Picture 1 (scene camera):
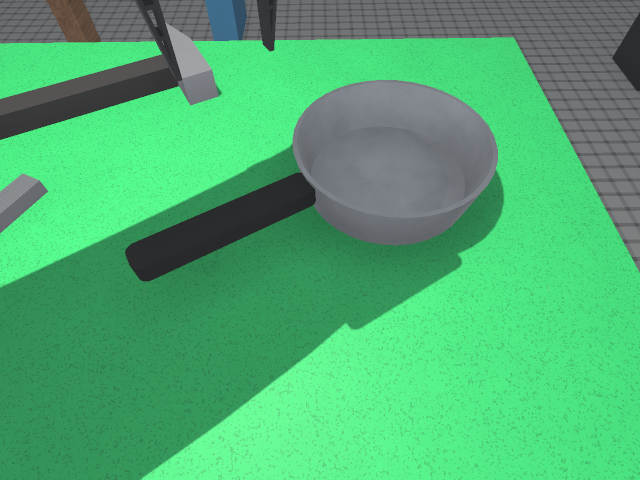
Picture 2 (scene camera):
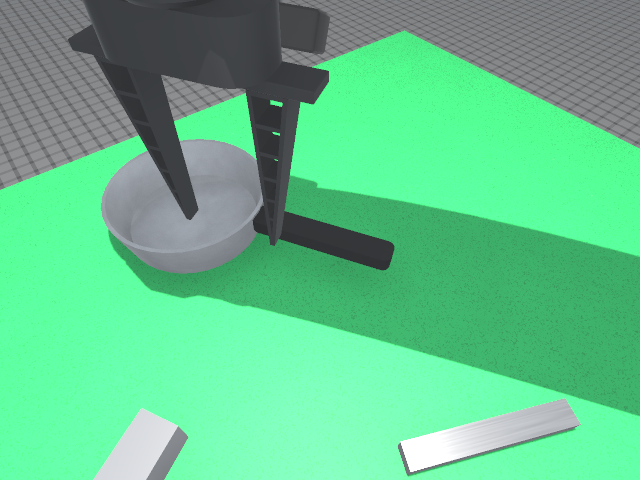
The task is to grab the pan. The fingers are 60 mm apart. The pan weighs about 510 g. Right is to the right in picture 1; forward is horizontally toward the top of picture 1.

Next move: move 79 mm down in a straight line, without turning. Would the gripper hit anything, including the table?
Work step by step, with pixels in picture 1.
Path of the gripper's tip: [224, 61] to [243, 153]
Height above the table: 101 mm to 22 mm
Nothing is in the way.
Answer: No.
